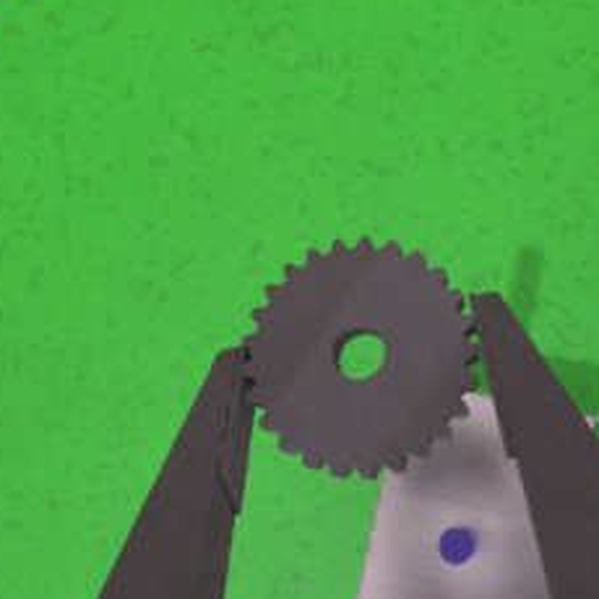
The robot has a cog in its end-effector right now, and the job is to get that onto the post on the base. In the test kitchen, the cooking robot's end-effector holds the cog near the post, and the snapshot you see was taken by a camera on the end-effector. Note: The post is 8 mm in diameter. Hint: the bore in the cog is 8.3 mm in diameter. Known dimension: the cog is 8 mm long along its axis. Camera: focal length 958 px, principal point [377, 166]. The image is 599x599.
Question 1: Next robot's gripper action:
Move the cog 10 mm right and 30 mm toward the bottom of the picture. Then push it straight on.
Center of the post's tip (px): [456, 545]
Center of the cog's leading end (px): [365, 360]
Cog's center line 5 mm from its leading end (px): [360, 355]
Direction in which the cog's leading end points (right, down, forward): [0.13, 0.35, 0.93]
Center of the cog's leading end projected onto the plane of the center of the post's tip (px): [411, 411]
